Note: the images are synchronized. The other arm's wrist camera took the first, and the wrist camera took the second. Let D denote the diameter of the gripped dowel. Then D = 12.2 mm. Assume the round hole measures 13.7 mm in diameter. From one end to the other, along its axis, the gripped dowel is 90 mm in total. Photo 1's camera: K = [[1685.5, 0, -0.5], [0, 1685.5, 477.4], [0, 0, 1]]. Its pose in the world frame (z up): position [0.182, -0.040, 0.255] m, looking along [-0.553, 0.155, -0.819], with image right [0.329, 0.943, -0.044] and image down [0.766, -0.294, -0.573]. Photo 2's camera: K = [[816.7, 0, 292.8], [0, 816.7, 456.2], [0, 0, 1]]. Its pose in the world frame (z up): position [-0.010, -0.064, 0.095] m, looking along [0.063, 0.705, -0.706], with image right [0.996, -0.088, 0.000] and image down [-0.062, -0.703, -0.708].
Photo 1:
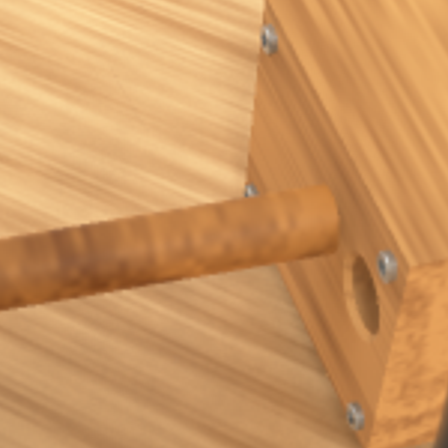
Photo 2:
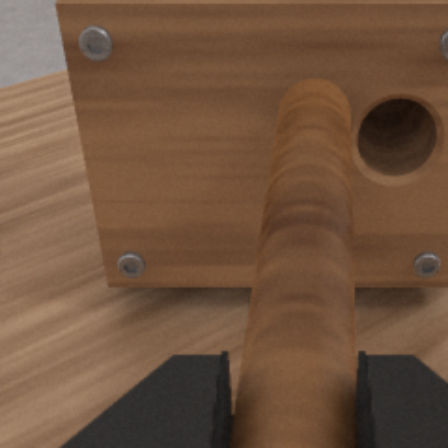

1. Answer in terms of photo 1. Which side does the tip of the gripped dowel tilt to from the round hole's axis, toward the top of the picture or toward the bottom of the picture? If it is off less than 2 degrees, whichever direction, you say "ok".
down

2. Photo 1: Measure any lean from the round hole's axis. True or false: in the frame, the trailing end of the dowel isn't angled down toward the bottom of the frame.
True

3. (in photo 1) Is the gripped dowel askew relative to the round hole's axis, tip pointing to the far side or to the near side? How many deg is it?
near side, 1 degree

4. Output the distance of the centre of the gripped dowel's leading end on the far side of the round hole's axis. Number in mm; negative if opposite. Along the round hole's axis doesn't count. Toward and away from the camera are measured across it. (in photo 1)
5

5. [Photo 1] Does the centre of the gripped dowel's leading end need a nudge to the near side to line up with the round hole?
yes

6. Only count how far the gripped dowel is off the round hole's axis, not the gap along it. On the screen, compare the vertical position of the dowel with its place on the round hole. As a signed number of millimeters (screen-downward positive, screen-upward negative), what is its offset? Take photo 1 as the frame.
-14 mm

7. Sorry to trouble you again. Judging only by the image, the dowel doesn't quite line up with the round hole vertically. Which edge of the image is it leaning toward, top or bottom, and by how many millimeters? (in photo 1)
Top, 14 mm
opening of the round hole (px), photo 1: [360, 296]
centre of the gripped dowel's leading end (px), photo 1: [327, 219]
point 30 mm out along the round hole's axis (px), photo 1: [192, 334]
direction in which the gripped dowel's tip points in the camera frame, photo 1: [0.98, -0.18, 0.10]
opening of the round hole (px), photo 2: [397, 141]
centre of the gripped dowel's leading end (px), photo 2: [314, 116]
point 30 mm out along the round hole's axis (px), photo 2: [416, 230]
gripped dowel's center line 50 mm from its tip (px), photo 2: [304, 275]
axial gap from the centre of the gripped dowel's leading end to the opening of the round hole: 1 mm
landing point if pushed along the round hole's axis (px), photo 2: [314, 113]
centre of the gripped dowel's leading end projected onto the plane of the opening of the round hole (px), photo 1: [334, 217]

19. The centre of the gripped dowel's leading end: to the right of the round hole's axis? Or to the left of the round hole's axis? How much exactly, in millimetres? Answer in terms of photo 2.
left, 13 mm
